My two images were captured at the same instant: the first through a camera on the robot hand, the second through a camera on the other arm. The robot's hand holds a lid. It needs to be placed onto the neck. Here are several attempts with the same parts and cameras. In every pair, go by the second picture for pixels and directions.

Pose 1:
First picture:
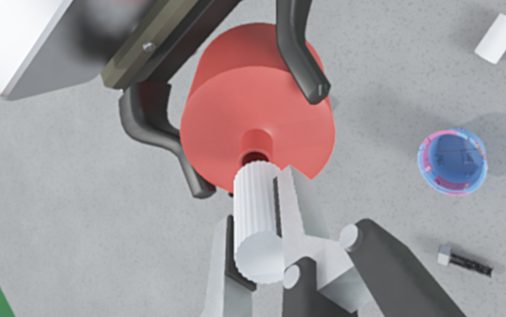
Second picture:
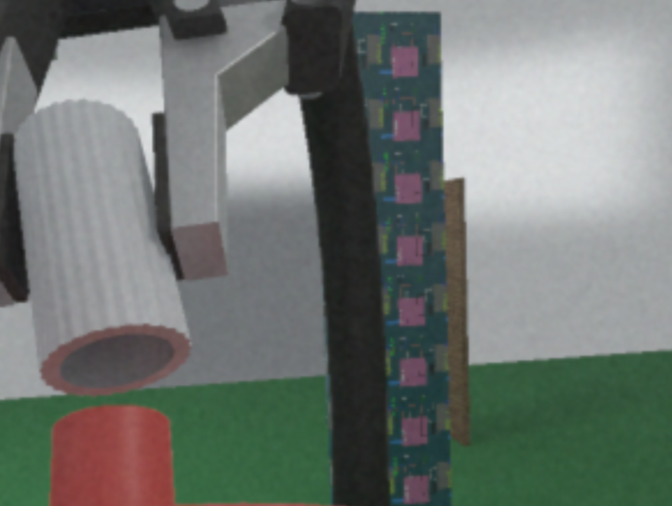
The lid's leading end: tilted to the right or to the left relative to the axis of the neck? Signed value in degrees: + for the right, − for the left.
8
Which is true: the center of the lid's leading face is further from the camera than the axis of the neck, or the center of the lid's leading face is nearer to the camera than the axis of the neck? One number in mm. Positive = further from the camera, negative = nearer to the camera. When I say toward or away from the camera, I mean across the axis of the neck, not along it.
2.2

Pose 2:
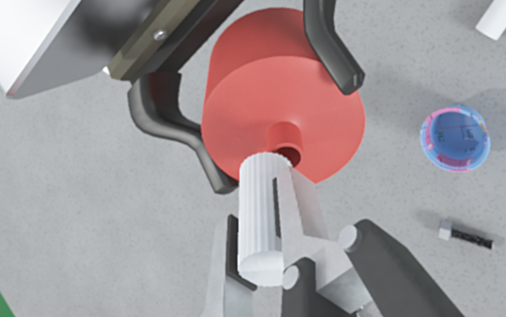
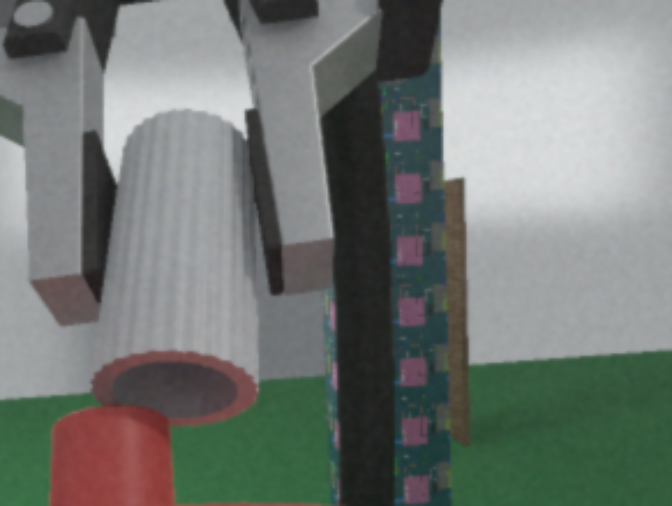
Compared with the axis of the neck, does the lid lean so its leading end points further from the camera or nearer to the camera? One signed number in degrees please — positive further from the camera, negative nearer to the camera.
-4
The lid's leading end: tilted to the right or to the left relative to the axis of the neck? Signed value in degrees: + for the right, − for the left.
-7
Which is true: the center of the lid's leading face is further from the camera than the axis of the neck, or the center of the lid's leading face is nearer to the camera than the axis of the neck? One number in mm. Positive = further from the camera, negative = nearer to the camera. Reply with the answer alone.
-3.3

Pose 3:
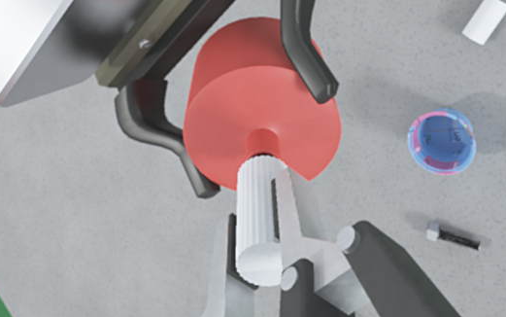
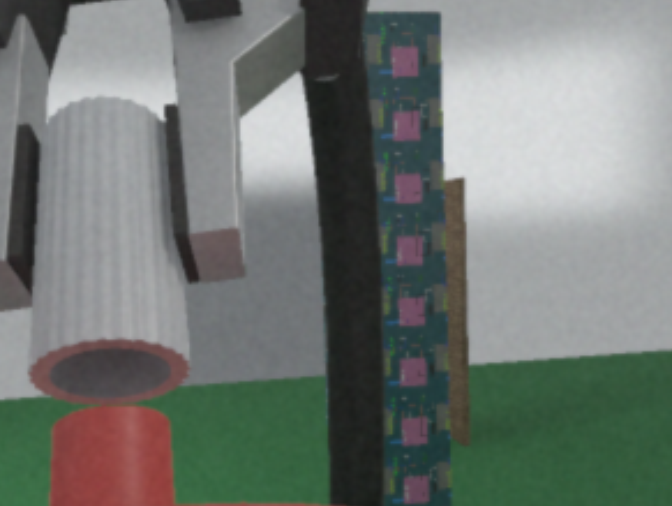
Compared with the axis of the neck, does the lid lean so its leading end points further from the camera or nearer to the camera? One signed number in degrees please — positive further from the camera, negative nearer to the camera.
0
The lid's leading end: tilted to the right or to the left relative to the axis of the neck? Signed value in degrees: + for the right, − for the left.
0
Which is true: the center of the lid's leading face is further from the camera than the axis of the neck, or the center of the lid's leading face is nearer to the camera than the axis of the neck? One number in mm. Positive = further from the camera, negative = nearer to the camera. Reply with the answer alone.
0.0
